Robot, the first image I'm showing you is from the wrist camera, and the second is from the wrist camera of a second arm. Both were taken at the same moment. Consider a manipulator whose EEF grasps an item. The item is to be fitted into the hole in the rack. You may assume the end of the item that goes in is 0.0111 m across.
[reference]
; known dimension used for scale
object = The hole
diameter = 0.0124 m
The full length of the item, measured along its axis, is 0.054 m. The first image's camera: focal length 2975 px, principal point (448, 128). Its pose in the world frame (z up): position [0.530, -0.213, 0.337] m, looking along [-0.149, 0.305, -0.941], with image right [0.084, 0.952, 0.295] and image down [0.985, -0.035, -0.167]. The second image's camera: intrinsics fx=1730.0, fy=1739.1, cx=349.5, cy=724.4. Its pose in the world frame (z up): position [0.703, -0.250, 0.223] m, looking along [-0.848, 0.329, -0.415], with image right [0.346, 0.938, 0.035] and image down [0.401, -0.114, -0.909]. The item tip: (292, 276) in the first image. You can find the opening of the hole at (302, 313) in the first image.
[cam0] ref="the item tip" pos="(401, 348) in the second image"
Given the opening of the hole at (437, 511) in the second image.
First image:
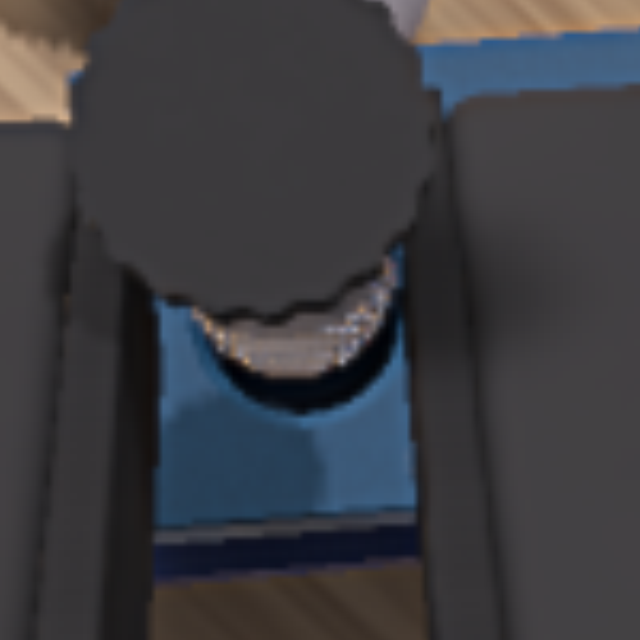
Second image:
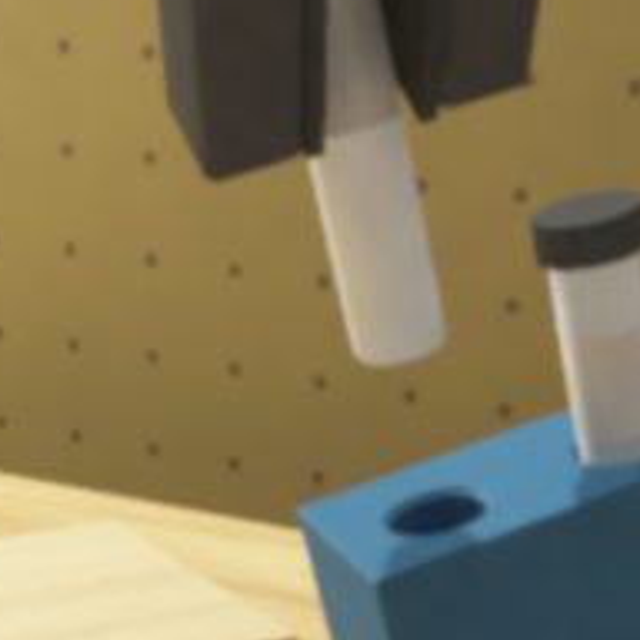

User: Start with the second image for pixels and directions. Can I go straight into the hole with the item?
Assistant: Yes. It's lined up and straight, so push it straight in.
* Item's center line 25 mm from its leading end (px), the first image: (276, 222)
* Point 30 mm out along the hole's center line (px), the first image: (287, 262)
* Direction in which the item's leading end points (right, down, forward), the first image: [-0.02, 0.15, 0.99]
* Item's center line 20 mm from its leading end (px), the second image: (364, 180)
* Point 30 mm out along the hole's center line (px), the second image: (386, 277)
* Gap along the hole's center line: 21.2 mm
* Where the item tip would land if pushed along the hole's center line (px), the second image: (436, 510)
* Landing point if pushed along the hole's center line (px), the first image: (302, 310)
